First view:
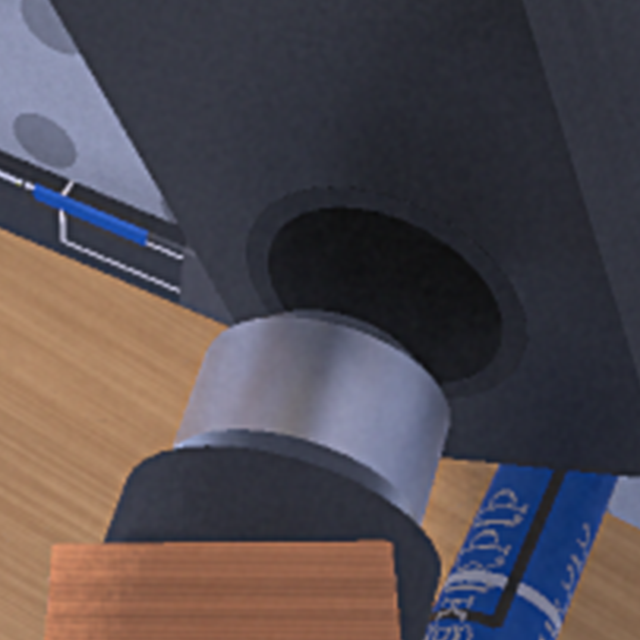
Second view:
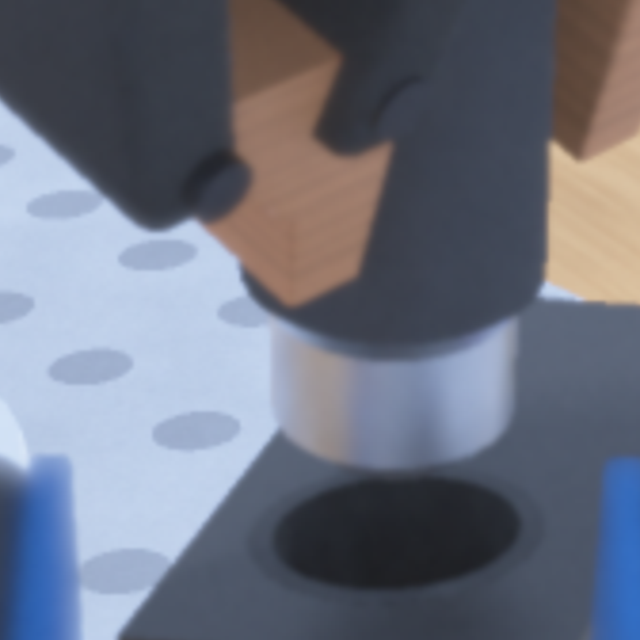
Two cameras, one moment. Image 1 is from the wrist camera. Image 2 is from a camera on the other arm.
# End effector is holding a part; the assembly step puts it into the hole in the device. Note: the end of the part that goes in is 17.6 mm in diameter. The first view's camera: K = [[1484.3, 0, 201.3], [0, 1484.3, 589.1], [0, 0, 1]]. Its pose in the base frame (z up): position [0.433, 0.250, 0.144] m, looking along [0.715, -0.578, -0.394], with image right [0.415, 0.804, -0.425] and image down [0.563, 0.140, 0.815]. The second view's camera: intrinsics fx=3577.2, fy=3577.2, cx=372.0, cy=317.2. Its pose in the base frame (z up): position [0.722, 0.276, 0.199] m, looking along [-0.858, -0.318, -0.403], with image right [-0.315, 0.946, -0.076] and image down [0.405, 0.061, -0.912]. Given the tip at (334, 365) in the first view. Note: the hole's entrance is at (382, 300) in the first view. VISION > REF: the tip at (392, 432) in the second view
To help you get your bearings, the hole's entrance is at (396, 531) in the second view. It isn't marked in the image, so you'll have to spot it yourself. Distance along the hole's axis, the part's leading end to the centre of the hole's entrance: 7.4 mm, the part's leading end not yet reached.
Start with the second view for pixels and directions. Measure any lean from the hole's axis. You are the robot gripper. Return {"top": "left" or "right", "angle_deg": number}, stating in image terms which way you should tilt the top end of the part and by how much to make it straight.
{"top": "left", "angle_deg": 4}

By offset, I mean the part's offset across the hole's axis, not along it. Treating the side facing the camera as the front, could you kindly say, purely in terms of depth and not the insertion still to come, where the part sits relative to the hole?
Behind it

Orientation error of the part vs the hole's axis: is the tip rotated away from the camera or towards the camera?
away

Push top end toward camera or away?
away
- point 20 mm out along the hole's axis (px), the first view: (270, 519)
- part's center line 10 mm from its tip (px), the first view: (296, 485)
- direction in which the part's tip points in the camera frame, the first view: [0.29, -0.87, 0.39]
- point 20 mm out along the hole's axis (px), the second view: (375, 280)
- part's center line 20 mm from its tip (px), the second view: (393, 190)
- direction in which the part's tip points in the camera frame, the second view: [0.00, 0.86, 0.51]
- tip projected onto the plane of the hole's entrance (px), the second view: (399, 523)
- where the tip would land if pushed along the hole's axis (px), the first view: (374, 287)

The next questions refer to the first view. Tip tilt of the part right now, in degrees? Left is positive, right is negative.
+8°

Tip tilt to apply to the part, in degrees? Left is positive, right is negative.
-8°

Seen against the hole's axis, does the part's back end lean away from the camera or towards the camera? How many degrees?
0°

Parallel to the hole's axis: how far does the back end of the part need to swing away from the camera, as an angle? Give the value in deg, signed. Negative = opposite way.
0
